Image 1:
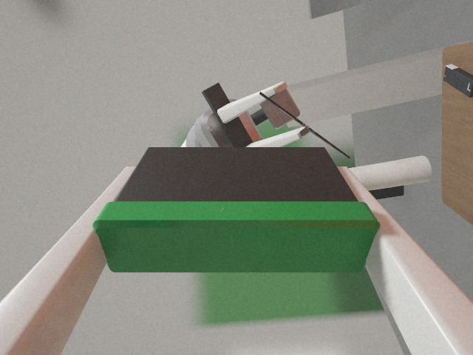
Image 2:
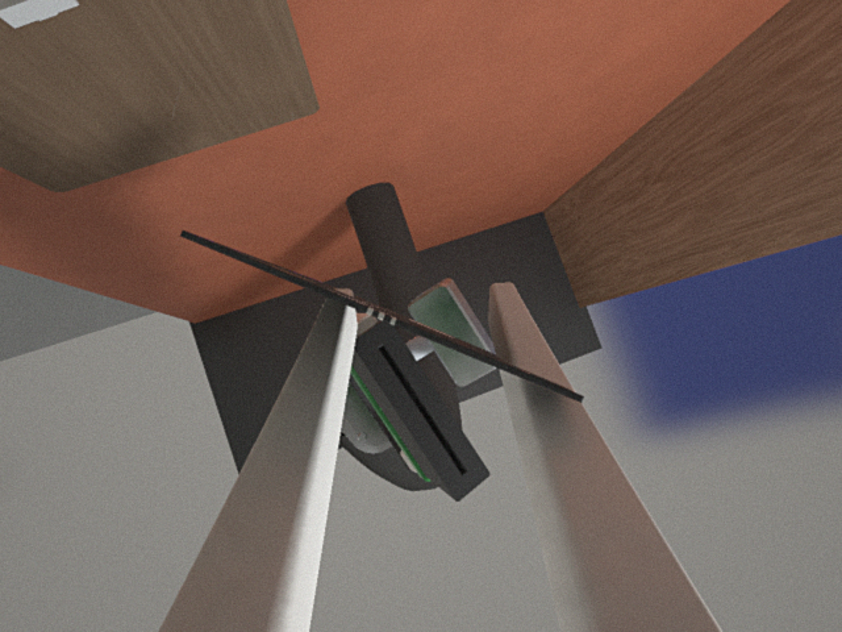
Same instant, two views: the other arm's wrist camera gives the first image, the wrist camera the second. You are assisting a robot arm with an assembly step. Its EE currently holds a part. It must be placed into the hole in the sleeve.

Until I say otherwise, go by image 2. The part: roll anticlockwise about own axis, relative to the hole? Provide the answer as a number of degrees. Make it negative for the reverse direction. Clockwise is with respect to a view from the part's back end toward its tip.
34

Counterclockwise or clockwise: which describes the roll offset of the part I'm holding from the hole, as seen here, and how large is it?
Counterclockwise, 34°.

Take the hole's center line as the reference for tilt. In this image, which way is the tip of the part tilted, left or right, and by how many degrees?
Right, 16 degrees

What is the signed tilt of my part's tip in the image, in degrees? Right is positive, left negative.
16°

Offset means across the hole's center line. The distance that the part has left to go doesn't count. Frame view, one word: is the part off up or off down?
up

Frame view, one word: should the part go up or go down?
down

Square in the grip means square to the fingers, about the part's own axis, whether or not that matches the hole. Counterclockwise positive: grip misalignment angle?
-25°

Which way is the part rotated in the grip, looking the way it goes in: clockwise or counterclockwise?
clockwise

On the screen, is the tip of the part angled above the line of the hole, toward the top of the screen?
Yes
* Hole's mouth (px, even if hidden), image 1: [236, 165]
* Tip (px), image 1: [305, 125]
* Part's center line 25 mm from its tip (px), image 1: [298, 121]
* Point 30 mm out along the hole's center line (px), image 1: [236, 135]
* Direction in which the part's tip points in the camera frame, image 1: [-0.08, 0.28, -0.96]
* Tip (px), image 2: [404, 317]
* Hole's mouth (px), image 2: [422, 410]
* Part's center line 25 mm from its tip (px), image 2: [401, 317]
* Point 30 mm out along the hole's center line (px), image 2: [450, 420]
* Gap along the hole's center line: 28 mm
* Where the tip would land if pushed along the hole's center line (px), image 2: [385, 324]
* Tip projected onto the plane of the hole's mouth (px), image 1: [320, 152]

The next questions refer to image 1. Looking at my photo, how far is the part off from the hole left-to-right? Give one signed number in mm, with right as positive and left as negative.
+33 mm

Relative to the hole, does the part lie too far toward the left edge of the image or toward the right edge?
It lies too far toward the right edge.
